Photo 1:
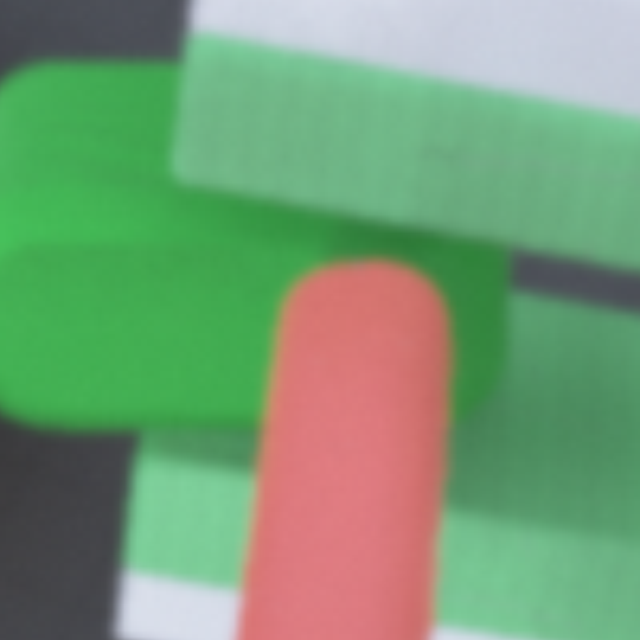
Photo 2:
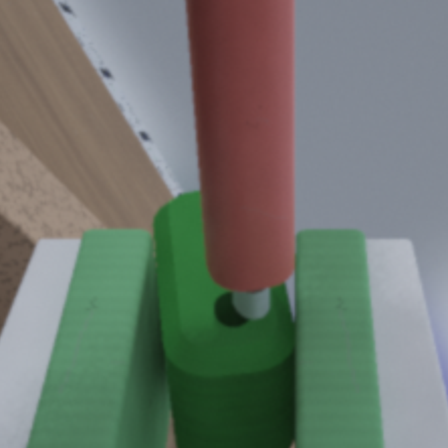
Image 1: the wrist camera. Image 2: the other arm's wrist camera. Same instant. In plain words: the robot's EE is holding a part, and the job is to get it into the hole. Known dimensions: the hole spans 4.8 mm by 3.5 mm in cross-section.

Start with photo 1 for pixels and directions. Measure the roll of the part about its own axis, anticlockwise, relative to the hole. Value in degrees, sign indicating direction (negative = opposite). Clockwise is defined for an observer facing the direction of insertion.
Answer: +7.9

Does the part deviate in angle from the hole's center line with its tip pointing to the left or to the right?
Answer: right

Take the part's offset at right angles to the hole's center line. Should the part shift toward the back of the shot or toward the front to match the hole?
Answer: Toward the back

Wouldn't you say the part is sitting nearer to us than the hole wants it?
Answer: Yes

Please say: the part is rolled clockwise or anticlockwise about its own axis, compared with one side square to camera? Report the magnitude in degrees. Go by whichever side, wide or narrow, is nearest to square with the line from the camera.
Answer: anticlockwise, 13.4°

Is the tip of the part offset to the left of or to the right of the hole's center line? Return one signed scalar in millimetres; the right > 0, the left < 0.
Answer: -0.2

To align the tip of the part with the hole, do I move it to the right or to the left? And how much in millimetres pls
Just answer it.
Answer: right, 0.2 mm

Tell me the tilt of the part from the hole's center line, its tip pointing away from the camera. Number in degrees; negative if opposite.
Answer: -0.2
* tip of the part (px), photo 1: [371, 292]
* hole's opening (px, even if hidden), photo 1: [375, 324]
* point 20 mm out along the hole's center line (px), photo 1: [376, 545]
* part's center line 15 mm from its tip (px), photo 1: [354, 453]
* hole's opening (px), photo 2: [232, 309]
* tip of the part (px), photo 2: [251, 303]
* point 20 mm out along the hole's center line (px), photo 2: [223, 122]
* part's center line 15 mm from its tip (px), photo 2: [245, 164]
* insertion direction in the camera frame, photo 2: [-0.01, 0.70, 0.72]
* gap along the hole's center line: 0.3 mm
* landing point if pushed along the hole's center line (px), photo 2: [251, 305]
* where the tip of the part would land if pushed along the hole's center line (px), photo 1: [371, 289]
